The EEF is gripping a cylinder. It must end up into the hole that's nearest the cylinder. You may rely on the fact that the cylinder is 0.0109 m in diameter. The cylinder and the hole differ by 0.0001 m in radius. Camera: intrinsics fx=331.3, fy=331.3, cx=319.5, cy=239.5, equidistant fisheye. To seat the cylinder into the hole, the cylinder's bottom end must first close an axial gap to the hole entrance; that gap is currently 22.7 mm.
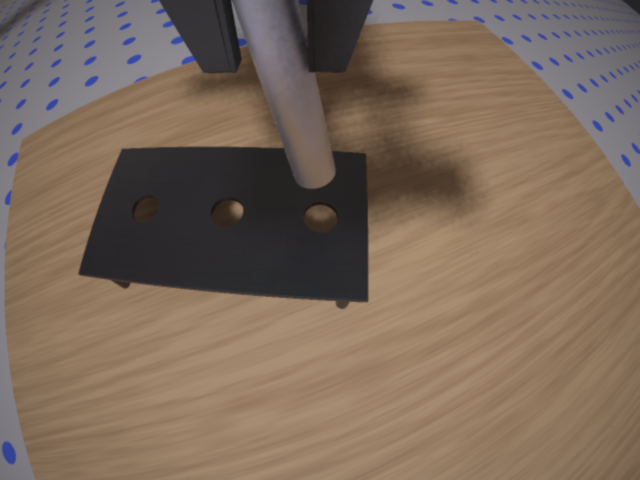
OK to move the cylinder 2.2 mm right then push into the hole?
Not yet. Swing the cylinder's top 13° right and 7° to the near side, pivoting on its leading end. Then make that move, and push it straight in.
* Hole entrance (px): [320, 216]
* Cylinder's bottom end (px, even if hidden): [315, 175]
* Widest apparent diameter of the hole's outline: 34 px
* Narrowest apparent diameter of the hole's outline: 30 px
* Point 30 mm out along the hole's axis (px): [325, 158]
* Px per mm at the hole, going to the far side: 2.7
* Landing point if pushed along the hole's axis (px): [313, 216]
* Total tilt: 14°
